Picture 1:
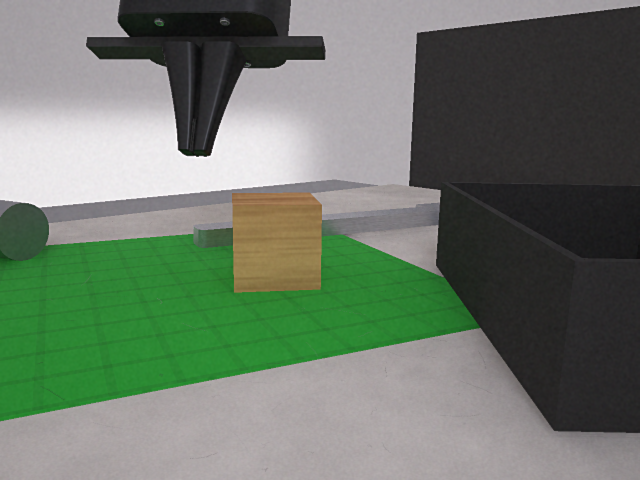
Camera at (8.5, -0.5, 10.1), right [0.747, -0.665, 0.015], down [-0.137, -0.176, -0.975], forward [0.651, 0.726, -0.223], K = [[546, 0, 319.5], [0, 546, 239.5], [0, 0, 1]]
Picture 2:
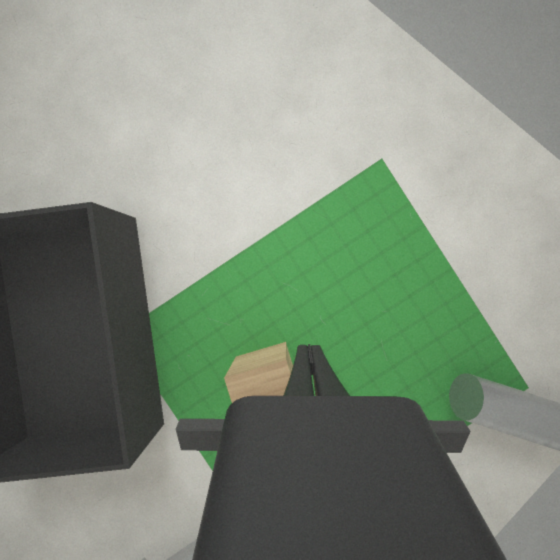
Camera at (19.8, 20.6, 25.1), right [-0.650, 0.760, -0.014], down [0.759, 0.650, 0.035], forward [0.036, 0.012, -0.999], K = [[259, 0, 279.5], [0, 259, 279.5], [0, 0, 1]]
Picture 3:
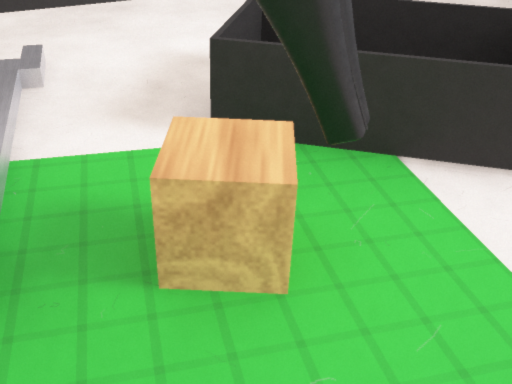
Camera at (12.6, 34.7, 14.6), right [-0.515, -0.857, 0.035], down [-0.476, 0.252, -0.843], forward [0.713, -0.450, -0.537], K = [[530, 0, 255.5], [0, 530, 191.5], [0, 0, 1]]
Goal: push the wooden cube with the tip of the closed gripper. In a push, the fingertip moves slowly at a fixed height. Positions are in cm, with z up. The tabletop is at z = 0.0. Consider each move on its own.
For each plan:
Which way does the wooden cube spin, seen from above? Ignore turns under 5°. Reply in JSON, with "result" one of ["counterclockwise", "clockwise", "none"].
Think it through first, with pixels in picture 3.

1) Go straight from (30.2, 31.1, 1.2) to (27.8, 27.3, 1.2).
Center of mass: (228, 201)
Path: (96, 241) to (208, 246)
Looking along the push, its line passes 1.2 cm right of the center of mass.
Pushing on the right turns it counterclockwise.
Answer: {"result": "counterclockwise"}

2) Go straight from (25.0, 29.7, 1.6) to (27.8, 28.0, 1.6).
Center of mass: (228, 201)
Path: (181, 303) to (191, 242)
Looking along the push, its line passes 1.4 cm left of the center of mass.
Pushing on the left turns it clockwise.
Answer: {"result": "clockwise"}

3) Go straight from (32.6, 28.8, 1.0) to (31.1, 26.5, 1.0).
Center of mass: (228, 201)
Path: (131, 202) to (191, 205)
Looking along the push, its line passes 1.9 cm left of the center of mass.
Pushing on the left turns it clockwise.
Answer: {"result": "clockwise"}
